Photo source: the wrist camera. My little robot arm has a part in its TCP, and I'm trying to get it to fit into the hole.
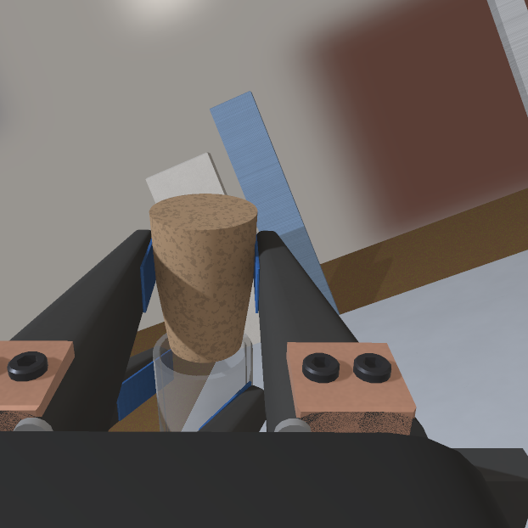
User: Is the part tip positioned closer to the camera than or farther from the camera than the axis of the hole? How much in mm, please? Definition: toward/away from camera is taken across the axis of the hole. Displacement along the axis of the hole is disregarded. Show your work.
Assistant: Tip at (205, 341), hole at (203, 348)
Gap along the axis ≈ 9.7 mm
Pushed straight in, it lands at (207, 366)
Its miss has a component of 18.0 px closer to the camera
Scale that way ≈ 1.76 px/mm
Offset = 18.0 / 1.76 = 10.2 mm
So: closer, 10.2 mm

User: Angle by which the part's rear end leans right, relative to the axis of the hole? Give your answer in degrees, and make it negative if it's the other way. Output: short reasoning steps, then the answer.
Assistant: Tip at (205, 341)
30 mm back along its center line: (204, 255)
If it were straight, that would be at (201, 255)
The difference has a component of 2.6 px right
At about 3.36 px/mm, that's 2.6 / 3.36 = 0.8 mm
Its rear end leans asin(0.8 / 30) = 2° that way, so its tip points left
So: 2
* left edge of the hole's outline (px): (159, 351)
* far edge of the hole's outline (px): (202, 325)
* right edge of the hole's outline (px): (246, 345)
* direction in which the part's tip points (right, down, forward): [-0.01, 0.92, 0.38]
